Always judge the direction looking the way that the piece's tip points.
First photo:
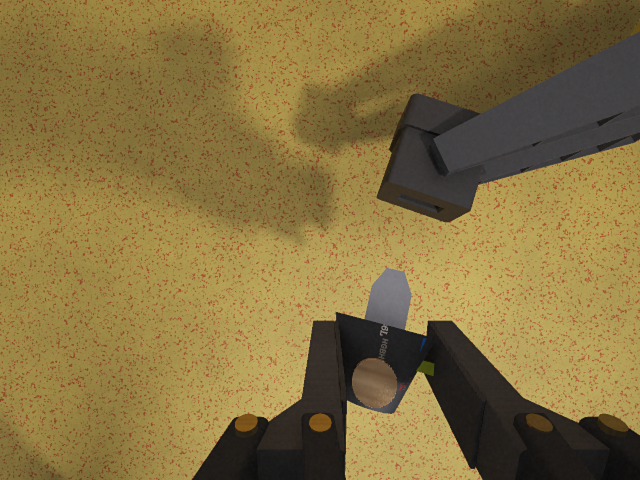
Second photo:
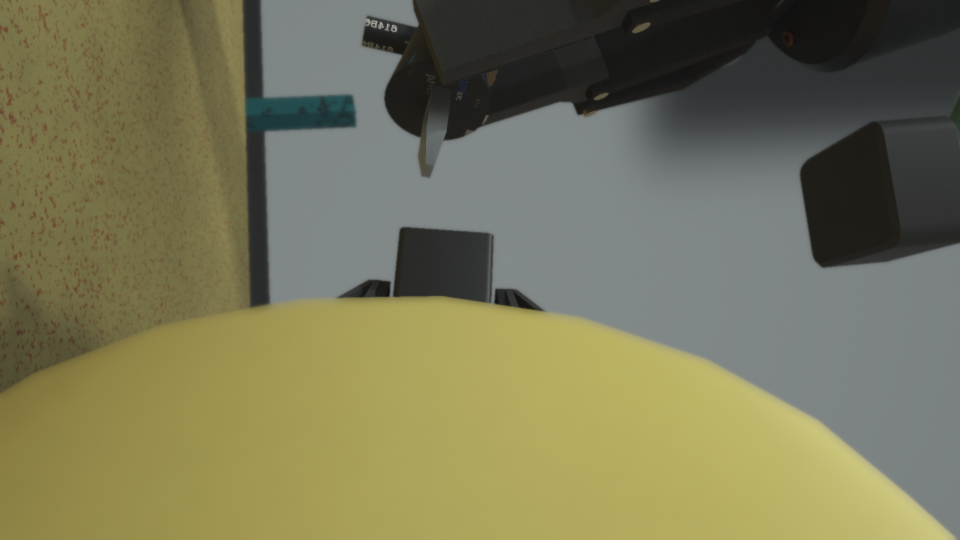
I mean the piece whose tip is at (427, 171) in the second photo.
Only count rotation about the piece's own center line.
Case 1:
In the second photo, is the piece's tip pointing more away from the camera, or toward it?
toward
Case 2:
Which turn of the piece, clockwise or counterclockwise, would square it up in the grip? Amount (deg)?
clockwise, 8 deg
